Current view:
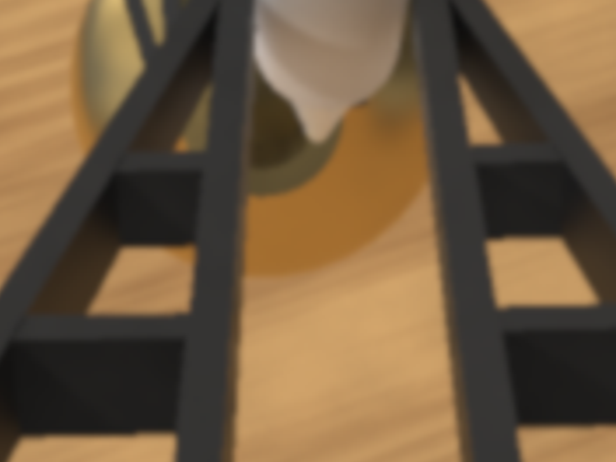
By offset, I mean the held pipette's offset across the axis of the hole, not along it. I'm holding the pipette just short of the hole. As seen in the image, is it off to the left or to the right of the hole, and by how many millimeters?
To the right, 5.0 mm
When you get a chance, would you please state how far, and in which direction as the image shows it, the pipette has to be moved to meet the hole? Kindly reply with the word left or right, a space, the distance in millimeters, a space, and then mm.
left 5.0 mm
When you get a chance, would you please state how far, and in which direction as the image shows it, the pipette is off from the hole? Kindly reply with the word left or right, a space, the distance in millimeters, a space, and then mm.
right 5.0 mm
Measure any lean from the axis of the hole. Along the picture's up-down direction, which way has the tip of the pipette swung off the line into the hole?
Downward
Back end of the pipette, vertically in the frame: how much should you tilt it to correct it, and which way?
19°, down
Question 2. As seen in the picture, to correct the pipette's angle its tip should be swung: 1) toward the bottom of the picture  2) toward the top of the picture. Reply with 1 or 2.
2
